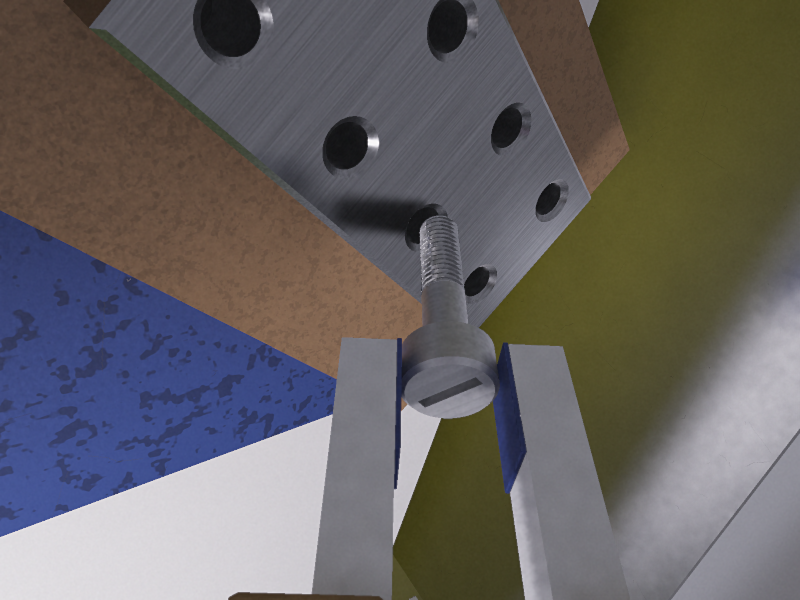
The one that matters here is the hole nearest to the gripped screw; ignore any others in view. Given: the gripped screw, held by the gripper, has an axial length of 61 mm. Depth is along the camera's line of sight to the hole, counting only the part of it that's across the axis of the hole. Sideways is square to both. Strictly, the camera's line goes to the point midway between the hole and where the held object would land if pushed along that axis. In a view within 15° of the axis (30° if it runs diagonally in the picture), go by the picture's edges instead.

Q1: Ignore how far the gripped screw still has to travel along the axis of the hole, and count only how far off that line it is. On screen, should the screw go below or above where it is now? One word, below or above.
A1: below
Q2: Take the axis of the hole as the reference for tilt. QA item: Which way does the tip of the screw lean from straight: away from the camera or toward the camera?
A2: The tip leans 21.0° away from the camera.
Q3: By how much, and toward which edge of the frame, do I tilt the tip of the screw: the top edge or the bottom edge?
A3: 27.9° toward the bottom edge
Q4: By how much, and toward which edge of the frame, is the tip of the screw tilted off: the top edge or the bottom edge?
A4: 27.9° toward the top edge
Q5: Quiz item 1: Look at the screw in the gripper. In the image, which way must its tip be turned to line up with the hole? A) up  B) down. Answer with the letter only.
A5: B
